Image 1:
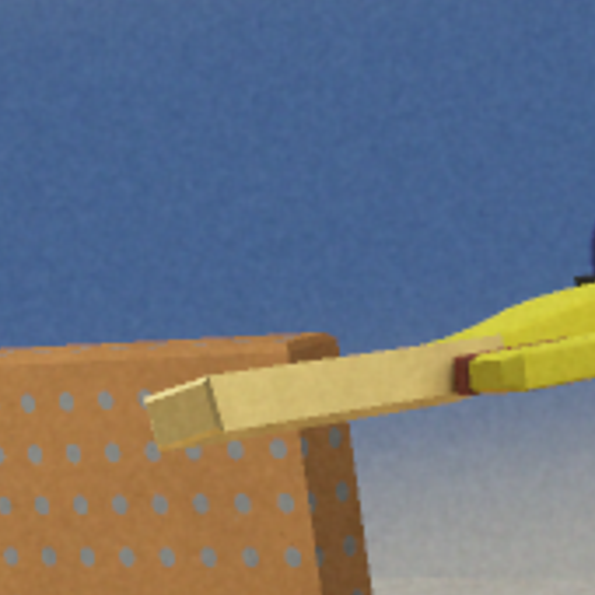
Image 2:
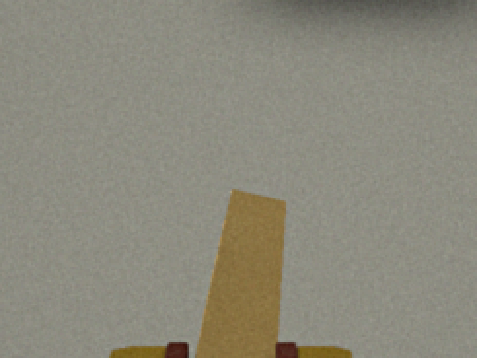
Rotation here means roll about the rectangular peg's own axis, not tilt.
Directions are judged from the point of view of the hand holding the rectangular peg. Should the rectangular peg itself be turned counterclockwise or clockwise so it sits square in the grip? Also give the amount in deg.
counterclockwise, 14 deg
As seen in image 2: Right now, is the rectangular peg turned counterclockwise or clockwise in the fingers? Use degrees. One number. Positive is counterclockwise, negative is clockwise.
-14
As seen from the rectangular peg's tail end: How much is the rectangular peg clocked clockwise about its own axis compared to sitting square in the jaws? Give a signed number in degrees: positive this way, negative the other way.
14
